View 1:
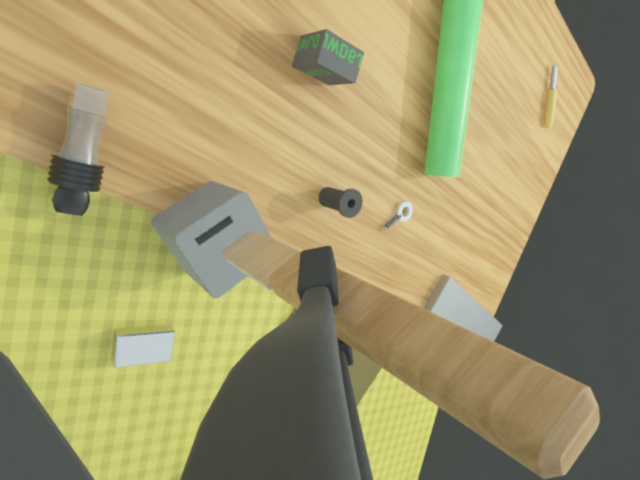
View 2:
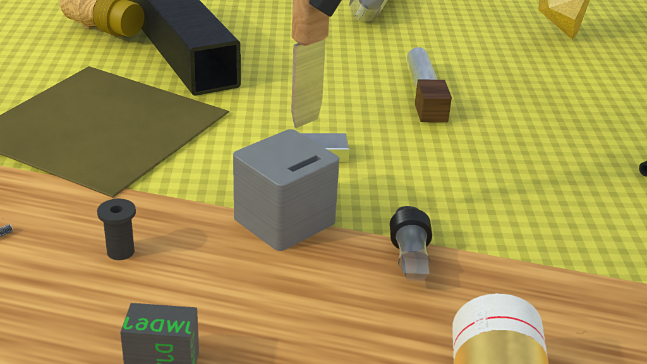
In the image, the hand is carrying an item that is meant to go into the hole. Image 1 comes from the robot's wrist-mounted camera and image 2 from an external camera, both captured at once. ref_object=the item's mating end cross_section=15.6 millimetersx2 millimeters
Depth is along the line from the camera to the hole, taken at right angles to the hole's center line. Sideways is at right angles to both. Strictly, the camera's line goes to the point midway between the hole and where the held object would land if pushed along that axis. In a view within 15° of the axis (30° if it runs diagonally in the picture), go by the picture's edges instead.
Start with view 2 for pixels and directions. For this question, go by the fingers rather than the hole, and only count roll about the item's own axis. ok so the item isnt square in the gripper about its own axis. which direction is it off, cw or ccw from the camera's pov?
ccw
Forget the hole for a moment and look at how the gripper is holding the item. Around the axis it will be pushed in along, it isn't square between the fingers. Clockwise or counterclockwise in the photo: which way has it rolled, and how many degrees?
counterclockwise, 11 degrees
